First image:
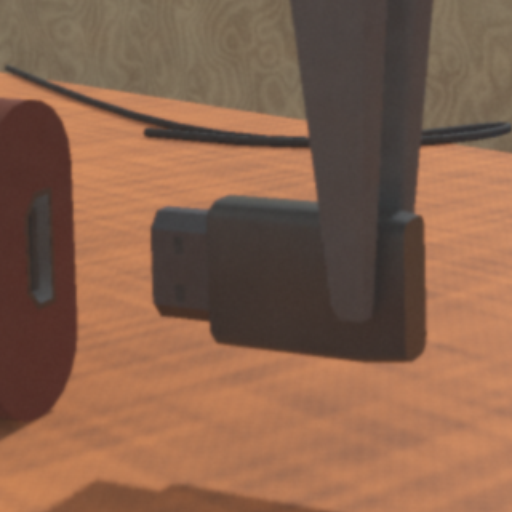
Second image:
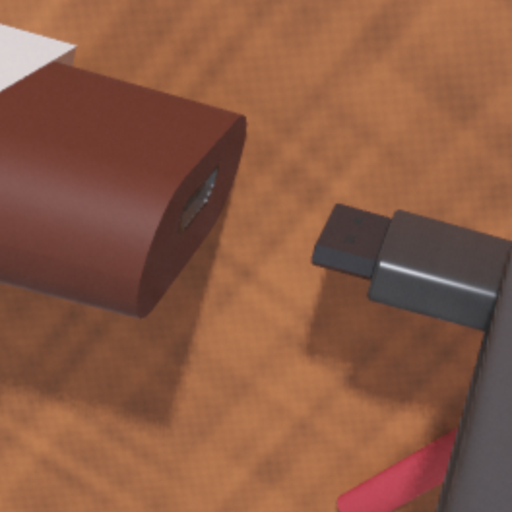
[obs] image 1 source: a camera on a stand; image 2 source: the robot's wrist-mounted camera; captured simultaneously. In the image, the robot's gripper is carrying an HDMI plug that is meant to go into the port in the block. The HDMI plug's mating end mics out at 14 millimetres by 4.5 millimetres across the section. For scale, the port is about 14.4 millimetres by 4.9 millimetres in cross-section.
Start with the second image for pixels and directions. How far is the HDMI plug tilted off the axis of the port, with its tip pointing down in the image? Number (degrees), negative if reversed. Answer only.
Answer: -0.1
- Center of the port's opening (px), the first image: [39, 250]
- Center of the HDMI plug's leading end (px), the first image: [159, 262]
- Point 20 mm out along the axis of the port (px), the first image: [169, 263]
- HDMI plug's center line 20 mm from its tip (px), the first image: [299, 276]
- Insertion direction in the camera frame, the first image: [-0.88, -0.02, 0.48]
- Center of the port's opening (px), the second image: [198, 201]
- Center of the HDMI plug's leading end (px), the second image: [322, 235]
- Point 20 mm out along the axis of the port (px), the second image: [331, 237]
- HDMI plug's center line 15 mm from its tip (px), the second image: [420, 262]
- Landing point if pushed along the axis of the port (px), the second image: [198, 201]
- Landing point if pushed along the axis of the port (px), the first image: [39, 249]
